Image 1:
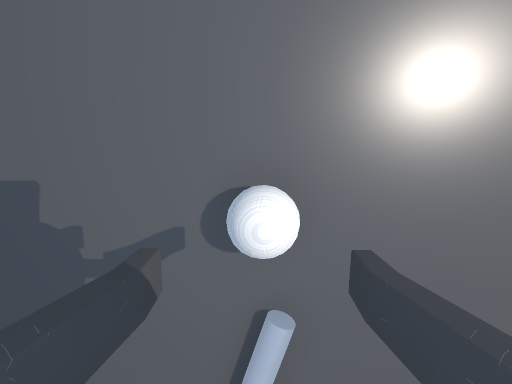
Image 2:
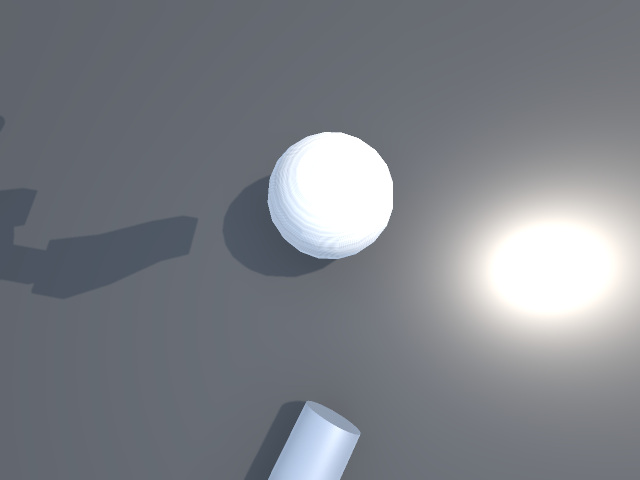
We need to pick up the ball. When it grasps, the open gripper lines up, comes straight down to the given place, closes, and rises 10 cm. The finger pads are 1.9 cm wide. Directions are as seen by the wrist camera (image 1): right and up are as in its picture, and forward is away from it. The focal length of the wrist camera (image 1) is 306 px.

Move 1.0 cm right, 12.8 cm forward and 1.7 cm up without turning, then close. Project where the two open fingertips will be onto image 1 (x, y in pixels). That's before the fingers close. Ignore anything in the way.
(221, 210) and (315, 211)

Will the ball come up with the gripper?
Yes

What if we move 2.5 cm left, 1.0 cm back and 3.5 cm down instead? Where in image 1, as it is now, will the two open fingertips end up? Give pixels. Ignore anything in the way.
(86, 369) and (291, 371)

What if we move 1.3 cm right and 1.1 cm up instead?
(192, 242) and (381, 244)
